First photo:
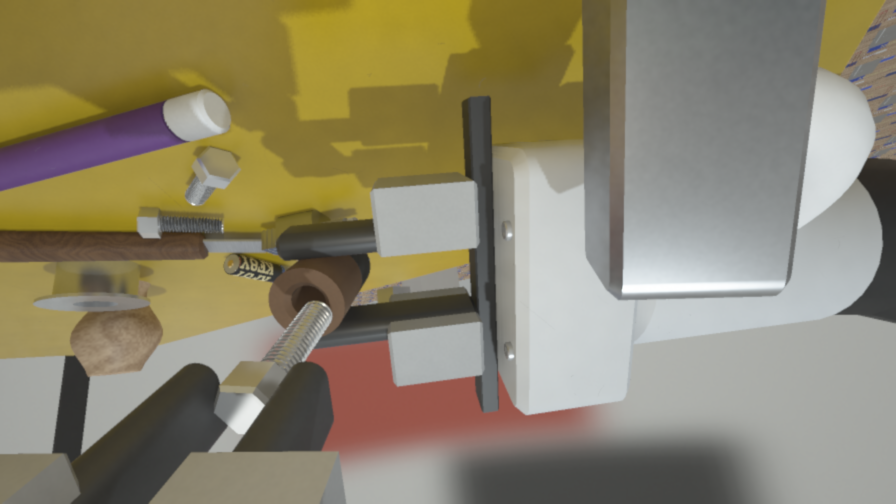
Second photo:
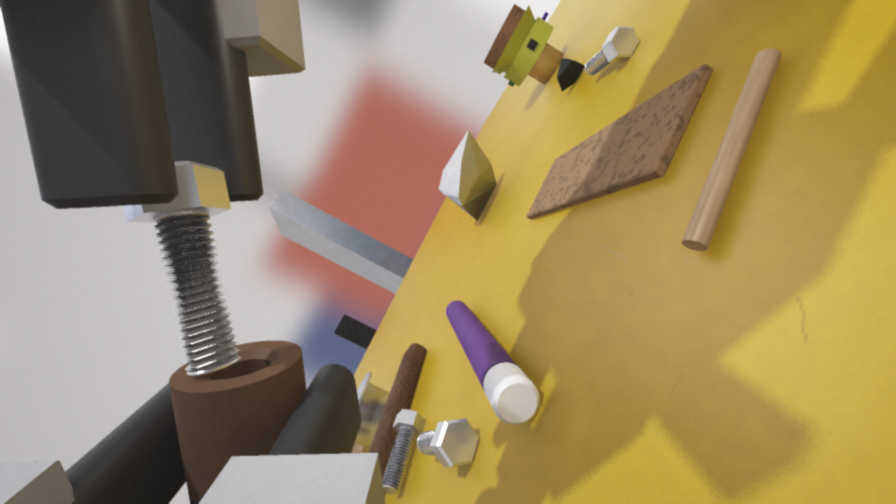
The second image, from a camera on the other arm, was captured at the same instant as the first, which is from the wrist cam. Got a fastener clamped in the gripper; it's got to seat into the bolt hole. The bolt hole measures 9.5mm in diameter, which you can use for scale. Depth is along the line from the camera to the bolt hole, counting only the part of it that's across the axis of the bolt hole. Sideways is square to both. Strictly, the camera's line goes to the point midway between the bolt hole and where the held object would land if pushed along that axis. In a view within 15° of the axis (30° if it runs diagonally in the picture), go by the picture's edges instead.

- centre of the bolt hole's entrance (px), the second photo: [240, 362]
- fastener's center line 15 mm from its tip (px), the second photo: [195, 279]
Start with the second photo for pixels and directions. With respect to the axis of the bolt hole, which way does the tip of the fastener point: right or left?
right
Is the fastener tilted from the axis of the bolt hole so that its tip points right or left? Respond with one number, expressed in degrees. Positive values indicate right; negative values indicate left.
+3
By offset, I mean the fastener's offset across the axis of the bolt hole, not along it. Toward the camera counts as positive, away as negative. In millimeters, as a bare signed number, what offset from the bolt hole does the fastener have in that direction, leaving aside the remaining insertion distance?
1.2
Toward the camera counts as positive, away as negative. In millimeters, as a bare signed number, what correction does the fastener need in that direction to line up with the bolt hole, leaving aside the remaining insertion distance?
-1.2
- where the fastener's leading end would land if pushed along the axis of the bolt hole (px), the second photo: [215, 371]
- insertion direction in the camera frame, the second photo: [0.06, 0.99, 0.15]
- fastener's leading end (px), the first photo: [318, 312]
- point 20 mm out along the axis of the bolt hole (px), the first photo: [271, 344]
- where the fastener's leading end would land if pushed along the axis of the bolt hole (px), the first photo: [319, 311]
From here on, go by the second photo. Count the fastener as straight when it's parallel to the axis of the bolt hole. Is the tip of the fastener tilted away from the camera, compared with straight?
No
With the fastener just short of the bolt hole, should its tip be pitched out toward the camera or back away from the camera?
Back away from the camera
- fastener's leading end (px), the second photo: [214, 367]
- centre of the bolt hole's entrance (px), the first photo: [306, 304]
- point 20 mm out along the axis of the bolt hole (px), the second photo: [223, 249]
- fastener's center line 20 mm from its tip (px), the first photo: [280, 365]
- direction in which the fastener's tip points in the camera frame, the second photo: [0.19, 0.98, 0.04]
